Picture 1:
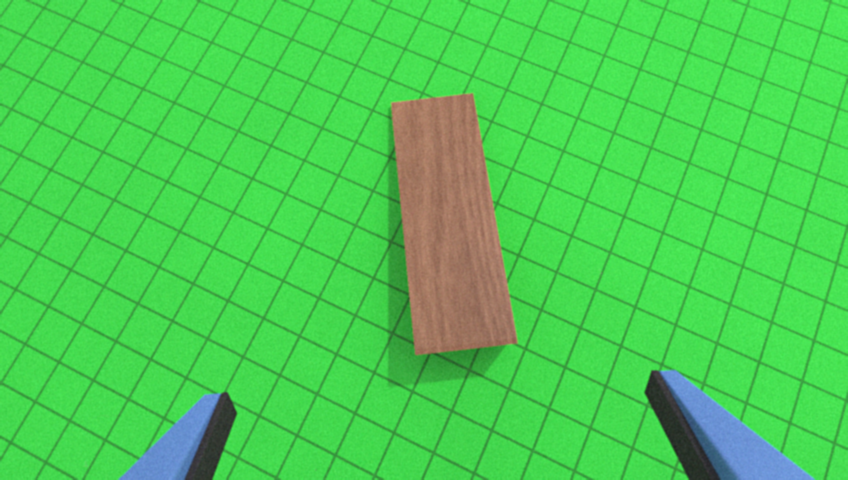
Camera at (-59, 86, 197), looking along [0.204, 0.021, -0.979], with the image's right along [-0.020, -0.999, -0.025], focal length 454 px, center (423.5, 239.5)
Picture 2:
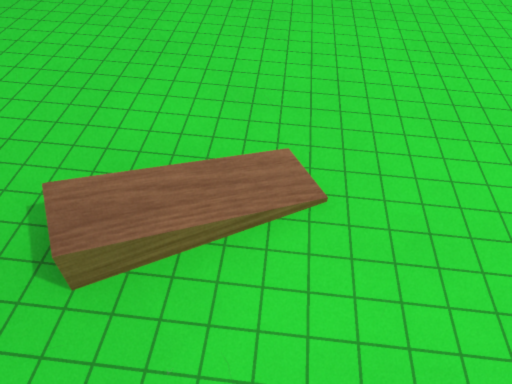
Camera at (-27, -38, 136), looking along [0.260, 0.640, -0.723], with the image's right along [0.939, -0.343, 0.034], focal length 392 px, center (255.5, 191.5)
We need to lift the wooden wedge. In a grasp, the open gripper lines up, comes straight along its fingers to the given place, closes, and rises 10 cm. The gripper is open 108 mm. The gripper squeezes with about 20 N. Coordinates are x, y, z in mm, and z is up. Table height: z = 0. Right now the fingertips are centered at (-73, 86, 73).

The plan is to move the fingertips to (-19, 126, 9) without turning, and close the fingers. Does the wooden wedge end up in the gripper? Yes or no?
No

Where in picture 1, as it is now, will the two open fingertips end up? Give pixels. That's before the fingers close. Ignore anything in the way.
(214, 247) and (466, 233)

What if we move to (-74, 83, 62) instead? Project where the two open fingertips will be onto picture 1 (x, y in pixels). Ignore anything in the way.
(259, 398) and (637, 378)

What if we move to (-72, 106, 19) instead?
(243, 378) and (526, 363)

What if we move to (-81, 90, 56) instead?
(243, 420) and (608, 402)

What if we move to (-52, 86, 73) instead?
(238, 319) and (637, 298)
